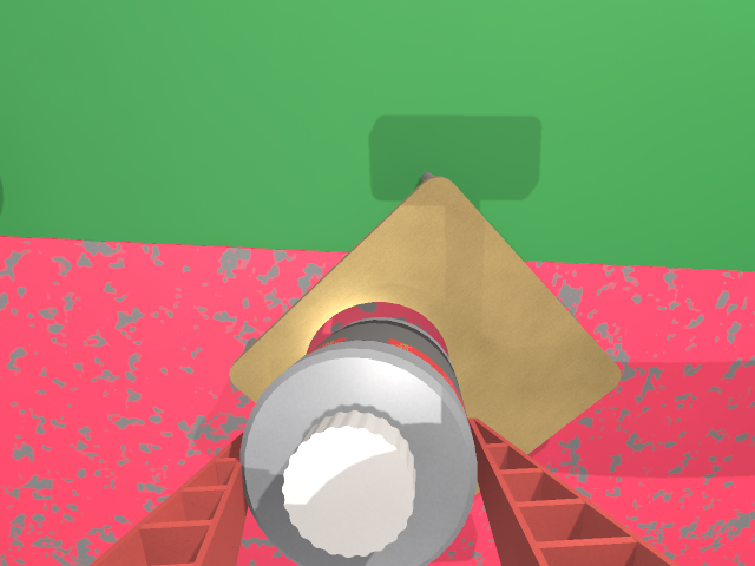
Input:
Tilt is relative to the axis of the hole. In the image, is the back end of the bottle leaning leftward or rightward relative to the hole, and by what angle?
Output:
Leftward, 7°
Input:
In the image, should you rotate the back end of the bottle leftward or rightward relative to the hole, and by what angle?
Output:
Rightward, 7°
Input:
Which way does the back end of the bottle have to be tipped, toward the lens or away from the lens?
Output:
Away from the lens
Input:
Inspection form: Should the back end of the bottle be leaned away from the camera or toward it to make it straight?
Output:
The back end should be leaned 18° away from the camera.
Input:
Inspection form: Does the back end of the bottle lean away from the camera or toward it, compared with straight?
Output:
The back end leans 18° toward the camera.
